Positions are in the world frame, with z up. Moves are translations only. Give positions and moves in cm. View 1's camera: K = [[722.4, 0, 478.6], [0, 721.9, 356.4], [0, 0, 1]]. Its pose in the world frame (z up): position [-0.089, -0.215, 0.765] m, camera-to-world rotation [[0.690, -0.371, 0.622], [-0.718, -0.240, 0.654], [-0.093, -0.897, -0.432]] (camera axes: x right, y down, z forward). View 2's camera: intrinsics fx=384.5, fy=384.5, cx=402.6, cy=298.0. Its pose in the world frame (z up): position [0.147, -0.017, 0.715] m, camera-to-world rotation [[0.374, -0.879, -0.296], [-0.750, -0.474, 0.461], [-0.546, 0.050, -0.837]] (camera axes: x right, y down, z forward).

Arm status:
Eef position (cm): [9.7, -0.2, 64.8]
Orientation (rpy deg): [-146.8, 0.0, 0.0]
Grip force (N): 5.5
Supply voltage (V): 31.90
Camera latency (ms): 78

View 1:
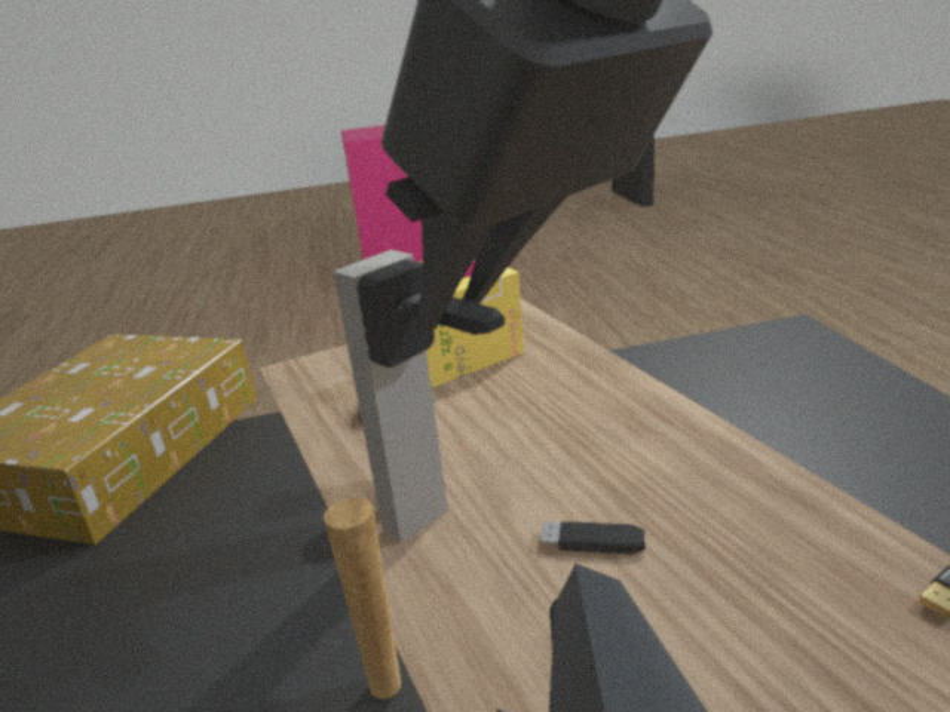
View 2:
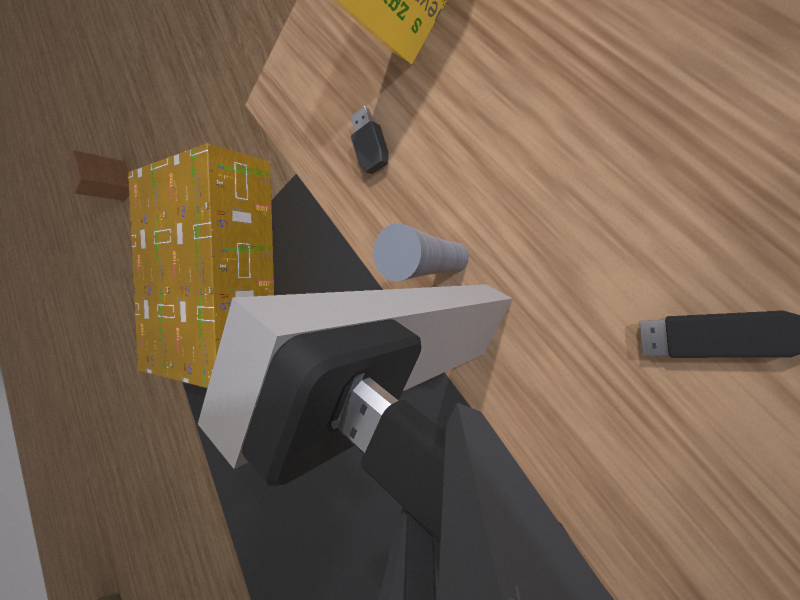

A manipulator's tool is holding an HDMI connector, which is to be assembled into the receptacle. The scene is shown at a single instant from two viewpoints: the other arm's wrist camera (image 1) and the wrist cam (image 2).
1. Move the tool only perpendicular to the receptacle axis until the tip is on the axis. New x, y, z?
[9.7, -0.2, 64.8]
